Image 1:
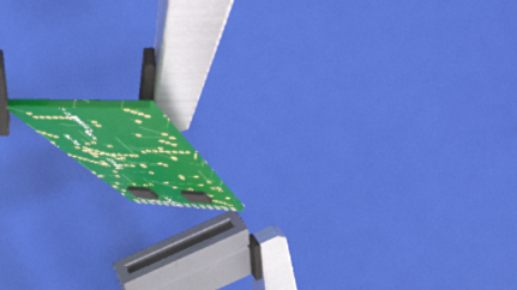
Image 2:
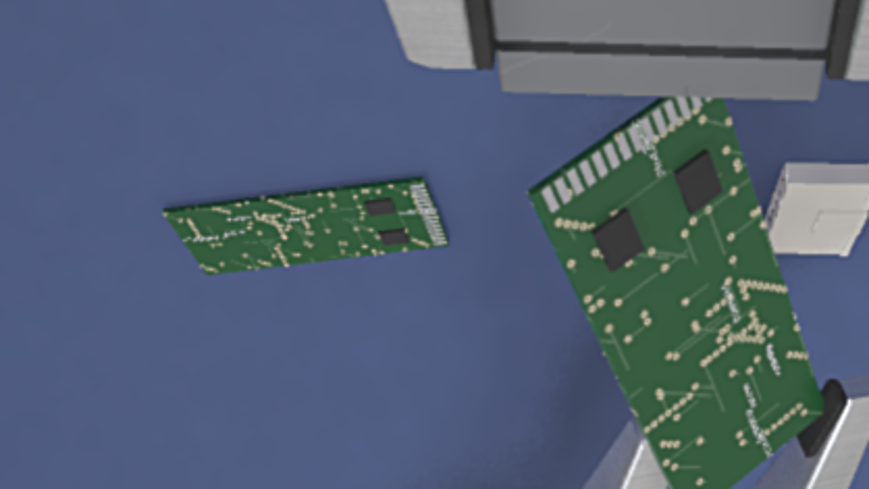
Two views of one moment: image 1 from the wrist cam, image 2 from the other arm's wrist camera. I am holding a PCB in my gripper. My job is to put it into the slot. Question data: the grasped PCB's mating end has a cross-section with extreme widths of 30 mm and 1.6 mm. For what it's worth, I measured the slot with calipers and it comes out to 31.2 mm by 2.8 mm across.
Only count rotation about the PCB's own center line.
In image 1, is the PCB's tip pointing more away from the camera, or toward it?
Away
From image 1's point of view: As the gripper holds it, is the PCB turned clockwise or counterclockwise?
Clockwise
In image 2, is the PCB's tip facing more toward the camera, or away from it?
Toward
